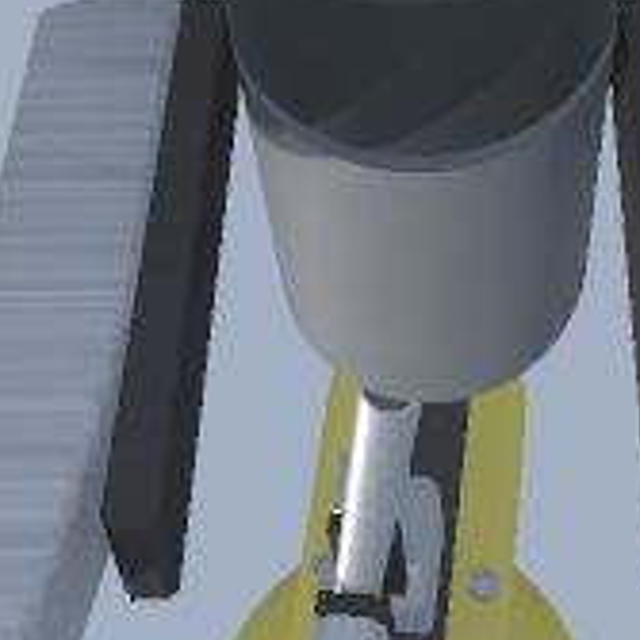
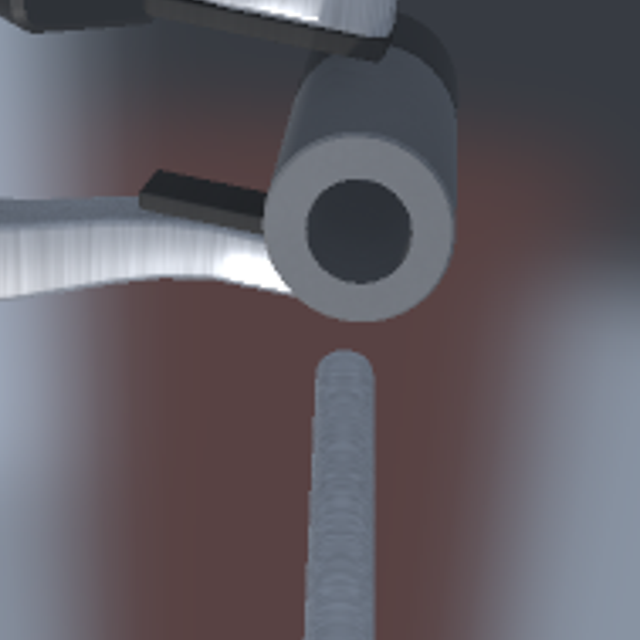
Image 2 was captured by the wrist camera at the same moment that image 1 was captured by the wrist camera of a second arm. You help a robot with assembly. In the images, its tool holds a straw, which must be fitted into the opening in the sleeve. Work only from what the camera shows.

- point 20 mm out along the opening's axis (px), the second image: (346, 314)
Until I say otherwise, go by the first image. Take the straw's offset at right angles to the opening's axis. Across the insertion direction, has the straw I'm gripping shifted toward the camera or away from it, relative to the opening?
It has shifted away from the camera.
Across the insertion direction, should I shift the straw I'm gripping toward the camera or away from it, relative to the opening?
I should shift it toward the camera.
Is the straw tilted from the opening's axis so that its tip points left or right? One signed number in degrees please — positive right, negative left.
4.8
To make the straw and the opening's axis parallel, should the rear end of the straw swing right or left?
right
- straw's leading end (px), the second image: (344, 375)
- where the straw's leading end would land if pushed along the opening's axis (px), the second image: (359, 267)
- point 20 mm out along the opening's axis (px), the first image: (439, 363)
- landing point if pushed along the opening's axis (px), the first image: (378, 241)
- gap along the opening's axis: 24.8 mm
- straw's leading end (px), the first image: (392, 380)
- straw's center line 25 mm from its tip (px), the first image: (378, 464)
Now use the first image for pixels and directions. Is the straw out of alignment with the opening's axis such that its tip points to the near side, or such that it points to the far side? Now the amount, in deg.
near side, 4.2°
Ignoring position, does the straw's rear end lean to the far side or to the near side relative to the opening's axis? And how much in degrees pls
far side, 4.2°
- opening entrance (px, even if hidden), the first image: (434, 249)
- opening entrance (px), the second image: (359, 232)
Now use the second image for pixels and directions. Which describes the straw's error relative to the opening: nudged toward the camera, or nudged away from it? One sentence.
It's nudged away from the camera.
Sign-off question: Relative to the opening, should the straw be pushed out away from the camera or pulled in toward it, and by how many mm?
In toward the camera, 3.8 mm
